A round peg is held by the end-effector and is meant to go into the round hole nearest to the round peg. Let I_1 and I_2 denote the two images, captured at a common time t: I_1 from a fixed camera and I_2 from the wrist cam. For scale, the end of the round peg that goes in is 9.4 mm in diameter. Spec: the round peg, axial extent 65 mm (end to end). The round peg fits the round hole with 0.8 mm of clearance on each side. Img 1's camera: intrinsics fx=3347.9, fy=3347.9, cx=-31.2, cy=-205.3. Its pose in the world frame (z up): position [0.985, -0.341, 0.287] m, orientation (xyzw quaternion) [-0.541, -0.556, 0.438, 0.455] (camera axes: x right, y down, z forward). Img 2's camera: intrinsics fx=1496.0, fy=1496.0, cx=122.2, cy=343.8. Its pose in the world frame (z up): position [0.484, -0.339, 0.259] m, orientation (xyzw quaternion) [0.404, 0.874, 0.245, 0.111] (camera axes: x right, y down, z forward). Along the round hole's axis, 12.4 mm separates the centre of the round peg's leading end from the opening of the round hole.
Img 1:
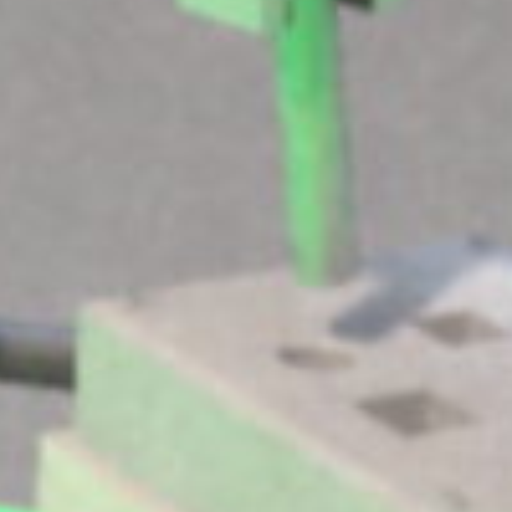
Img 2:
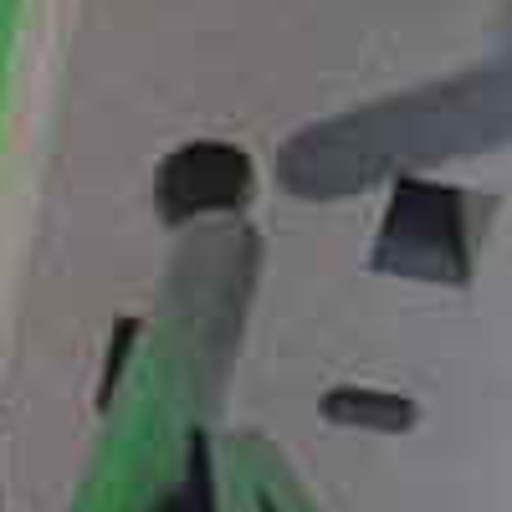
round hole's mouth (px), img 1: (318, 353)
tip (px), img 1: (327, 272)
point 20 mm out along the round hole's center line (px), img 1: (325, 221)
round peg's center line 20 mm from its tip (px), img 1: (316, 147)
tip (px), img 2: (219, 249)
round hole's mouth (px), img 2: (209, 191)
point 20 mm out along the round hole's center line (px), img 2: (221, 280)
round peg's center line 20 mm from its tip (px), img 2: (184, 355)
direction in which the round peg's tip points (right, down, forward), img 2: [0.21, -0.53, 0.82]
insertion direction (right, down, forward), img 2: [0.00, -0.52, 0.86]
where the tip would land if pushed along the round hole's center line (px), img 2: (212, 196)
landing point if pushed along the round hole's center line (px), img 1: (323, 354)
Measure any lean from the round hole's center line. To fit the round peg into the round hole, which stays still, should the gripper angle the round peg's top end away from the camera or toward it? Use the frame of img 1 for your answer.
Angle the top end 10 degrees away from the camera.
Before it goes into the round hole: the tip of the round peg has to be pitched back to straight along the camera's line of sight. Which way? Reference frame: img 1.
Toward the lens
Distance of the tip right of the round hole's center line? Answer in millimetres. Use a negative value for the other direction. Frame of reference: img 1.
+0.7
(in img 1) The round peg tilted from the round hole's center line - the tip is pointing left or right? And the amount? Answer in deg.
7° right
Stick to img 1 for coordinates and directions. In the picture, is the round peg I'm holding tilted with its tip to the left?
No
